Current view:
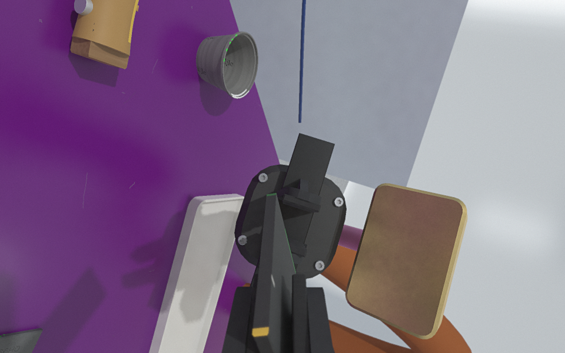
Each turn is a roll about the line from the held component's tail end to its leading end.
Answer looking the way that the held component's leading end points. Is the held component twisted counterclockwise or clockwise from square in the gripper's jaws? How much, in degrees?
counterclockwise, 11°

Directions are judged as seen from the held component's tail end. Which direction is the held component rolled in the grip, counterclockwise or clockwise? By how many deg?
counterclockwise, 11°
